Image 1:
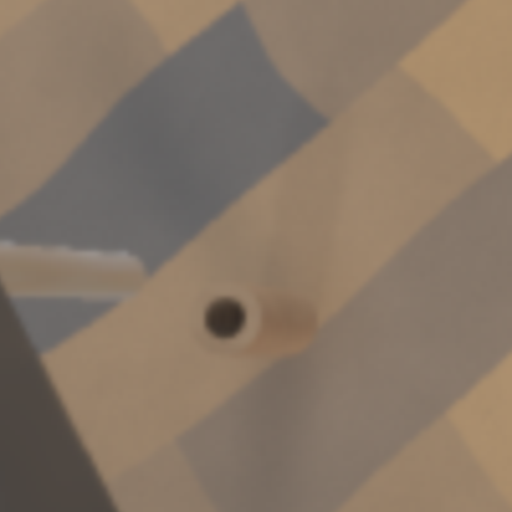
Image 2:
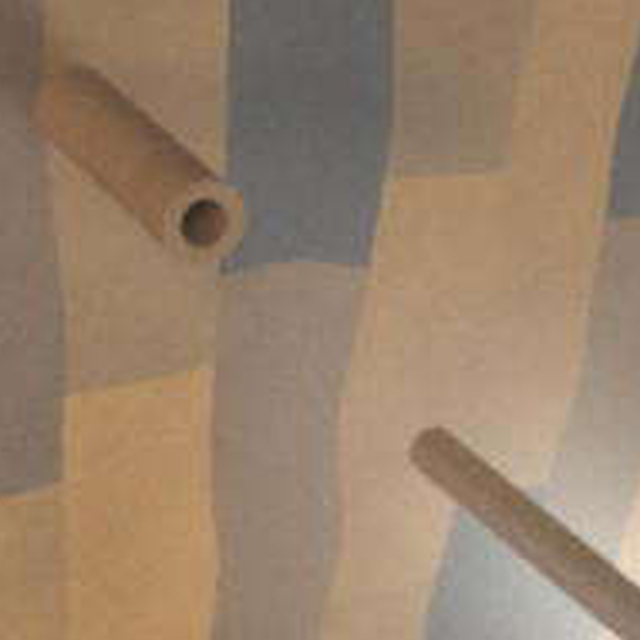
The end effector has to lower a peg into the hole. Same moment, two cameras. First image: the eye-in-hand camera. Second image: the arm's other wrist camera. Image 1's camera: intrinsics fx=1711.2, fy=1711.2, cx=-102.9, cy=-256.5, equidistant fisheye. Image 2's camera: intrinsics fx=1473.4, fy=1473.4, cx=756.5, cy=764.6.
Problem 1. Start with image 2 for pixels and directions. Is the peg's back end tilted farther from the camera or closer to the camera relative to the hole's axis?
closer
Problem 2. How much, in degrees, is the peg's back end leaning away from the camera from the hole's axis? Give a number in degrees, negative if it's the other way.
-2
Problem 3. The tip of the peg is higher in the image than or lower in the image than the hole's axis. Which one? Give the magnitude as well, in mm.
lower, 1.6 mm
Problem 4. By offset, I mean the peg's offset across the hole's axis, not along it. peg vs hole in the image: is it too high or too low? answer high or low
low
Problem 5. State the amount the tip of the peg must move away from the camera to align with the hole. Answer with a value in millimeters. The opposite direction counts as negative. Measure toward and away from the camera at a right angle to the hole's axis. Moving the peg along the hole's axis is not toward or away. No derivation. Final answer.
-3.5
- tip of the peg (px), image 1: (124,276)
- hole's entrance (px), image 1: (225,318)
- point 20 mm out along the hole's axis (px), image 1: (174,313)
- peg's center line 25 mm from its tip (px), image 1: (22,270)
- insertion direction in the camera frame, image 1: [0.48, 0.33, 0.81]
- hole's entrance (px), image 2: (204,223)
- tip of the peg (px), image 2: (430,448)
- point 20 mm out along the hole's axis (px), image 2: (301,311)
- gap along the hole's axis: 42.3 mm
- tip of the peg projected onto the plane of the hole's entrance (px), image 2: (215,252)
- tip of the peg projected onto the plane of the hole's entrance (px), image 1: (239,293)
